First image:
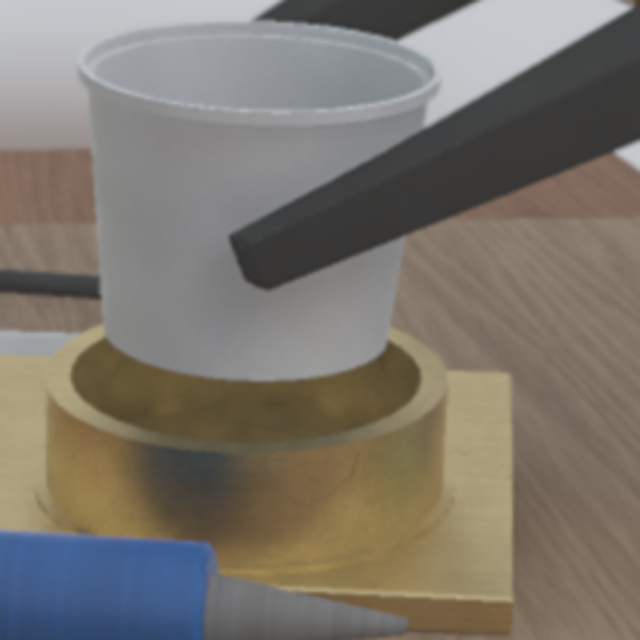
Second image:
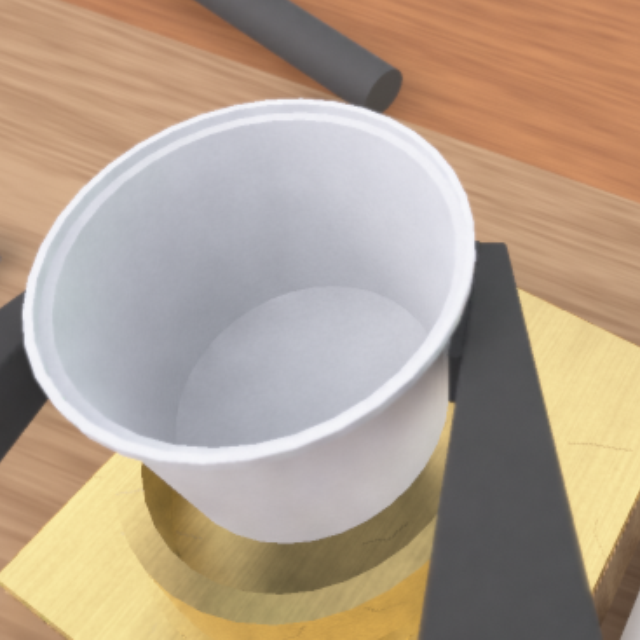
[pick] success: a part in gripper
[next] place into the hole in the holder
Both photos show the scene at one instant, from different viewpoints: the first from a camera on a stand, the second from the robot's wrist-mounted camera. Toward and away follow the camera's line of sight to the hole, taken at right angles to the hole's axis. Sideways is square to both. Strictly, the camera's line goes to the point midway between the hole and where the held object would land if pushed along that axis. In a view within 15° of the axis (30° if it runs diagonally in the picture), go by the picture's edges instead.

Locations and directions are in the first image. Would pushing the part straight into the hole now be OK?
No. Tilt the part's rear end 2 deg to the left, pivoting on its leading end. Then slide it straight in.
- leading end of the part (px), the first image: [244, 331]
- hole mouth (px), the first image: [244, 373]
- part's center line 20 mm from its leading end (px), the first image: [251, 211]
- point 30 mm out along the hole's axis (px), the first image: [247, 196]
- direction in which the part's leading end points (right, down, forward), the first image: [-0.01, 0.92, 0.39]
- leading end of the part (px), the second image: [313, 399]
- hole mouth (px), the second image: [315, 417]
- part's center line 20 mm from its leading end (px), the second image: [293, 340]
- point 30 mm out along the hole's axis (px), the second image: [282, 321]
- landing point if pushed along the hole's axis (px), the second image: [320, 419]
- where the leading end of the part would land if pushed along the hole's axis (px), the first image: [244, 371]
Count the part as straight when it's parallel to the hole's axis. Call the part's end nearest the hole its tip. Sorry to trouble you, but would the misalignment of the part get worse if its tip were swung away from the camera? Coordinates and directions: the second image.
Yes
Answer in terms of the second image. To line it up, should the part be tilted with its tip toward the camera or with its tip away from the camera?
Tilt it 3° with its tip toward the camera.
